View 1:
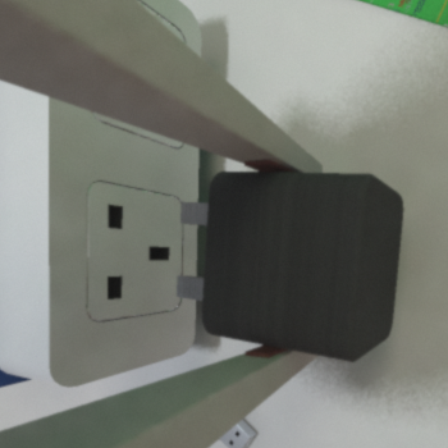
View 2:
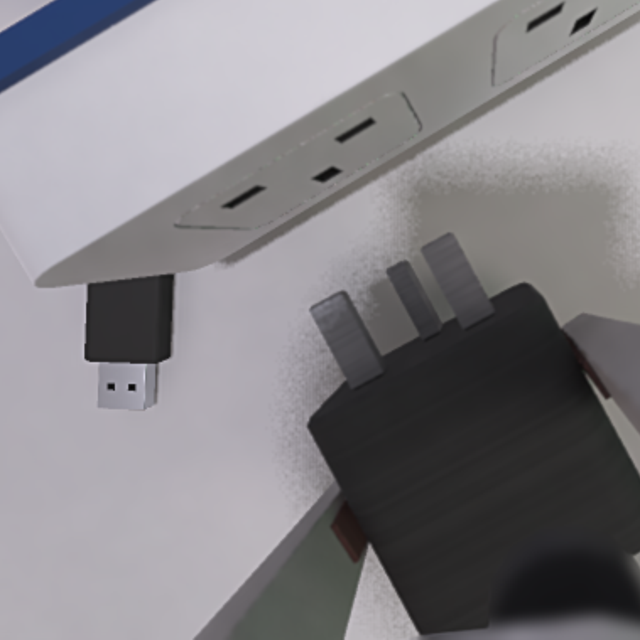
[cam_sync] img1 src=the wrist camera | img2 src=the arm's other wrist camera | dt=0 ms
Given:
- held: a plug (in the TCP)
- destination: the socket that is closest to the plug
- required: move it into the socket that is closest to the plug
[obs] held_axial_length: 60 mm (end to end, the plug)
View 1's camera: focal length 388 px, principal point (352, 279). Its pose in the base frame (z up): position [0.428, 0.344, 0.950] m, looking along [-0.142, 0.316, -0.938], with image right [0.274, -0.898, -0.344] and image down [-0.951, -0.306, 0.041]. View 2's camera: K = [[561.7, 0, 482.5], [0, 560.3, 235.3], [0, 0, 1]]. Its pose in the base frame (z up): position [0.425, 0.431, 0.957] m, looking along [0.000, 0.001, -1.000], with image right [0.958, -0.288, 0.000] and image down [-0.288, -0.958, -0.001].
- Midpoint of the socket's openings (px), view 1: (141, 253)
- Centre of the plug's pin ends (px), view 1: (204, 250)
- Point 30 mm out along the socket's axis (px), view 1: (214, 257)
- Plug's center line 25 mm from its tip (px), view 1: (270, 257)
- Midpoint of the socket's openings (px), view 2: (316, 170)
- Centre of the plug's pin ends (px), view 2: (390, 266)
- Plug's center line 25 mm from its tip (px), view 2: (451, 379)
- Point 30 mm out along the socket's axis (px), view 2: (399, 308)
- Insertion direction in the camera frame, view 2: [-0.51, -0.86, 0.00]
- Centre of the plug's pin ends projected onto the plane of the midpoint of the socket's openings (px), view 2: (331, 168)
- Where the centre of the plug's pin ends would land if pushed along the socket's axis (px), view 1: (152, 248)

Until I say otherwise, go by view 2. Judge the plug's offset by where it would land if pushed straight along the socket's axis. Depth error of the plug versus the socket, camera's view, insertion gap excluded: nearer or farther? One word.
farther

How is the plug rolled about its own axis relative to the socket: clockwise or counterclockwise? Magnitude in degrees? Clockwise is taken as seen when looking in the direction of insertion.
0.0°

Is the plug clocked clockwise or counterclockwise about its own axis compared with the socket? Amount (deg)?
0.0°

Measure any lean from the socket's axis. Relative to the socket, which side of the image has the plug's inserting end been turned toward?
Right

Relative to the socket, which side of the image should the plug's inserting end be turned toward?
Left
